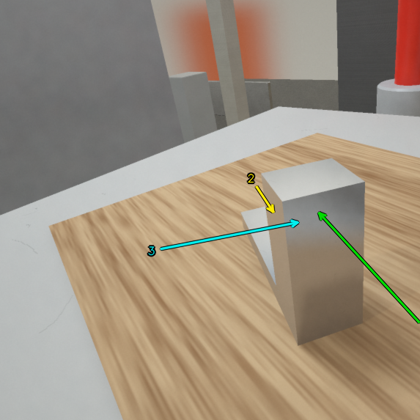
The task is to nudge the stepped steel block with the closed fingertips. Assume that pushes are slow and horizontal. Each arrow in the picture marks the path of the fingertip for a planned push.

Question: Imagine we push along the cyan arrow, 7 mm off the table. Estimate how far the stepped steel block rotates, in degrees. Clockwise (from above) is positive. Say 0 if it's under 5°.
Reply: 34
